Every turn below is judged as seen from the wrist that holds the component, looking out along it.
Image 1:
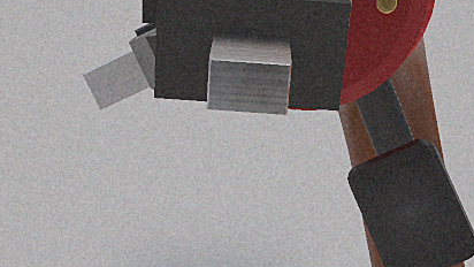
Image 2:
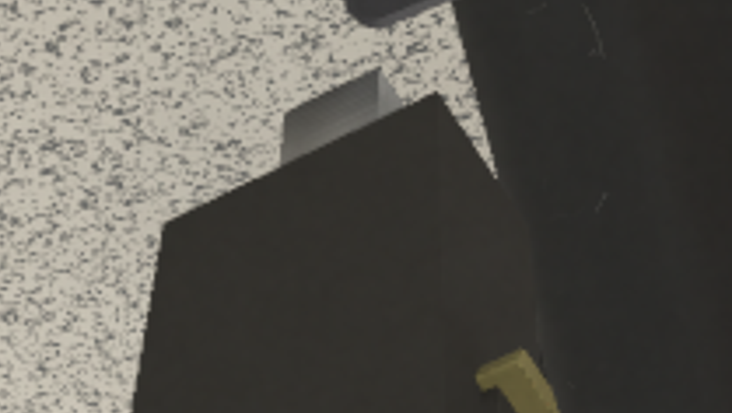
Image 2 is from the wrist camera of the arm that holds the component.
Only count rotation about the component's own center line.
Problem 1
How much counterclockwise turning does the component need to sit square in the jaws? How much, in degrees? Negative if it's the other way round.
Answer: -30.5

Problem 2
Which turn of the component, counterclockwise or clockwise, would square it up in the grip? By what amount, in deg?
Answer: 30.5° clockwise
